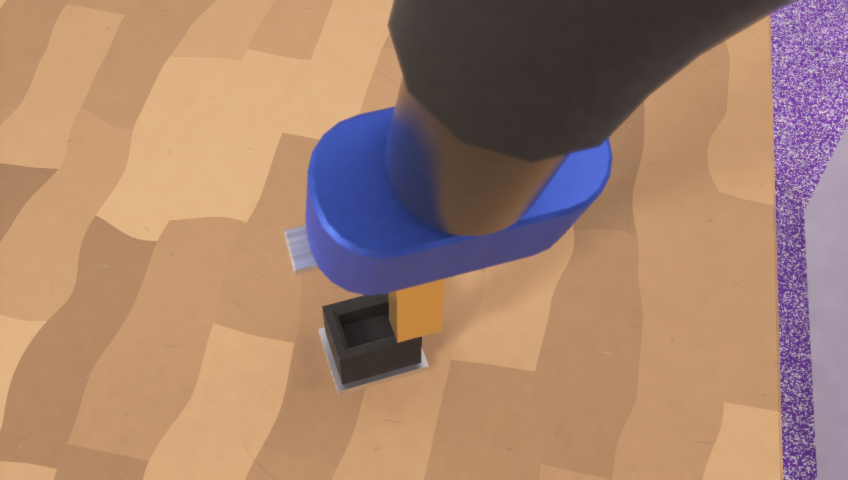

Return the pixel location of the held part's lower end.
x=415, y=325
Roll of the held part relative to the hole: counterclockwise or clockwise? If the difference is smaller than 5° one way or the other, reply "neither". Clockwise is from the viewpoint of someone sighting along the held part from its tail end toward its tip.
neither
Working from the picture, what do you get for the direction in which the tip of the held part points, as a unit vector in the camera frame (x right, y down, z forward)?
[-0.01, 0.61, 0.79]
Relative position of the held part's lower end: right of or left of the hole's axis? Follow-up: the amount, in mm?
19.4 mm right
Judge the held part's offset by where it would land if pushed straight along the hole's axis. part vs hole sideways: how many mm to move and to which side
19.4 mm, left
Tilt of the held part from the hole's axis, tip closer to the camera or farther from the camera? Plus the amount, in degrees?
0°
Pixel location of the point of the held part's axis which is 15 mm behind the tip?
x=415, y=306
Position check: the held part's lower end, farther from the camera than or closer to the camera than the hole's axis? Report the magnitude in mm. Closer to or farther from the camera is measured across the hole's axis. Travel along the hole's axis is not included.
8.0 mm closer
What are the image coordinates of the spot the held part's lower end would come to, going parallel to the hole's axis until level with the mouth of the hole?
x=415, y=335
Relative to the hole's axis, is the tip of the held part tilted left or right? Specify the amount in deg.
0°
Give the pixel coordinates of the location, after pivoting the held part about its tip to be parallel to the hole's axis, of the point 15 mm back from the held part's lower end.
x=415, y=306
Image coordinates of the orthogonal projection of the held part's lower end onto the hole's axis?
x=370, y=310
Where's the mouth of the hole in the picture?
x=371, y=321
